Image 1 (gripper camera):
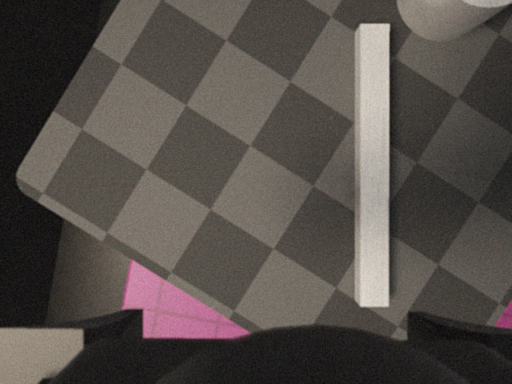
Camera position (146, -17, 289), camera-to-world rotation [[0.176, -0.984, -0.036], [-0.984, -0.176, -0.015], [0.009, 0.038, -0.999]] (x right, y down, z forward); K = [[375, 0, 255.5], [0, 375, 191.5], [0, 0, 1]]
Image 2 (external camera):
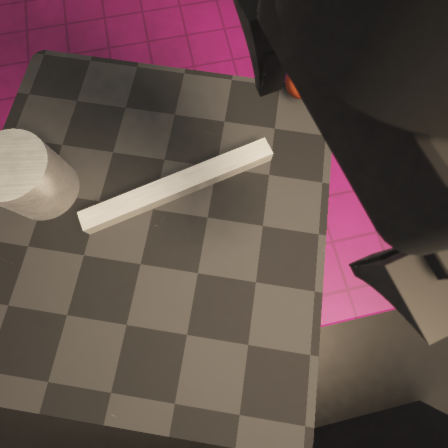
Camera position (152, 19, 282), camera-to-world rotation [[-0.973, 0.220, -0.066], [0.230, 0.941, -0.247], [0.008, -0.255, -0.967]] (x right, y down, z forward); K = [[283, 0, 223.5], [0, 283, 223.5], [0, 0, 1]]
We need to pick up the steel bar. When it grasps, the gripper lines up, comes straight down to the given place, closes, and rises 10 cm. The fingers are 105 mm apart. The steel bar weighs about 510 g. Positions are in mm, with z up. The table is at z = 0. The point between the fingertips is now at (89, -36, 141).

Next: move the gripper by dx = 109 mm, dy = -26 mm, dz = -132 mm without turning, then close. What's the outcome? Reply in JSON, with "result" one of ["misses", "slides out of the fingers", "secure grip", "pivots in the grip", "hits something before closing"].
{"result": "pivots in the grip"}
